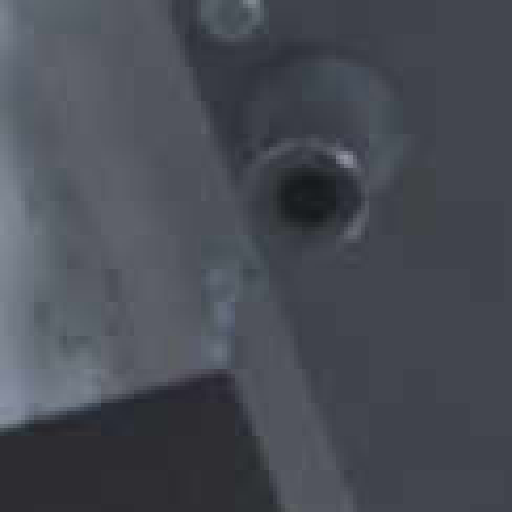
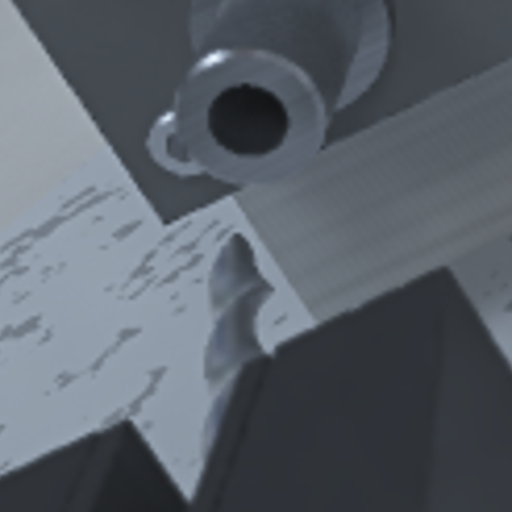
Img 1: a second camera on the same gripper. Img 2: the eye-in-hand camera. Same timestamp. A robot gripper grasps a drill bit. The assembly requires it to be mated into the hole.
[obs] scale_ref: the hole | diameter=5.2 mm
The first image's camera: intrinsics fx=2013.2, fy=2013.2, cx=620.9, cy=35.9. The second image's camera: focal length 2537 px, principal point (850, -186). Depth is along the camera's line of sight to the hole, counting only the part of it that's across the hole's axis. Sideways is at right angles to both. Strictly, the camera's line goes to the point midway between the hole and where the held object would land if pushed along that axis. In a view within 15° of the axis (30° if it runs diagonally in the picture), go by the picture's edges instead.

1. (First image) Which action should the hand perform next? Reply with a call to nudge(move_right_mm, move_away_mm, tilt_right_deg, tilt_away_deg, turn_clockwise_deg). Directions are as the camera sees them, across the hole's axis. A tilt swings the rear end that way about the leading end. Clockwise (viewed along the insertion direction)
nudge(3.5, -2.1, -6, -10, 0)
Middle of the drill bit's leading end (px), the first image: (234, 273)
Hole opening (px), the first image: (306, 199)
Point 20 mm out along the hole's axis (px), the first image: (271, 314)
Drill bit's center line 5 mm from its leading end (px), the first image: (227, 315)
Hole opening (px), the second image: (248, 120)
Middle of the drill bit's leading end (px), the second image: (241, 261)
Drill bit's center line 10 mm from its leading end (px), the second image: (240, 334)
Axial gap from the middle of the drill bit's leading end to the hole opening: 12 mm
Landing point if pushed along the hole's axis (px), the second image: (277, 172)
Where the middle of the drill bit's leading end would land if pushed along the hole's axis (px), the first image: (256, 209)
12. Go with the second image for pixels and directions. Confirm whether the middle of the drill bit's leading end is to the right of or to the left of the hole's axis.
Right
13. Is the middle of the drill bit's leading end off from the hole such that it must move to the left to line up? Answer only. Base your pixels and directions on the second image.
Yes
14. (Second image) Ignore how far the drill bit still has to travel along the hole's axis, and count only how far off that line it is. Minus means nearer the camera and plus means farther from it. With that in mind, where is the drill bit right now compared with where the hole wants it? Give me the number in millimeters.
+3 mm
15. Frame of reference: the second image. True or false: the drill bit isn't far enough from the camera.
False
